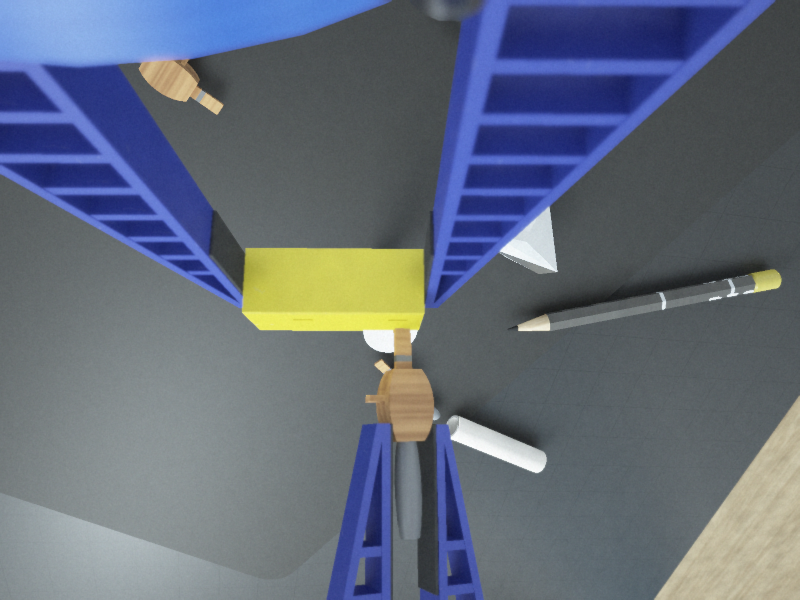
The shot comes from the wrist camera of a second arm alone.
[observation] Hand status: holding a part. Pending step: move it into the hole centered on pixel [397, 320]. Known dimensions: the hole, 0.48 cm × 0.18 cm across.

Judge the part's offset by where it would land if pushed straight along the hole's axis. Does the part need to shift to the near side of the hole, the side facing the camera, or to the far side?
near
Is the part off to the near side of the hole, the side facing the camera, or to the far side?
far
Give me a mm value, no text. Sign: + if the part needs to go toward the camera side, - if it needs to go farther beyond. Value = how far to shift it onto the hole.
10
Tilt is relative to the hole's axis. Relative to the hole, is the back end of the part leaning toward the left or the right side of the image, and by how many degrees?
Toward the right side, 2.1 degrees
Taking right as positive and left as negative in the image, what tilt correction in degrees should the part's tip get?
2.1°
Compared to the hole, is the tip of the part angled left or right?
Left.
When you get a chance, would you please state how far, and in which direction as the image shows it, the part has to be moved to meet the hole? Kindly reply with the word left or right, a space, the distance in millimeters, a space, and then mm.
left 1 mm
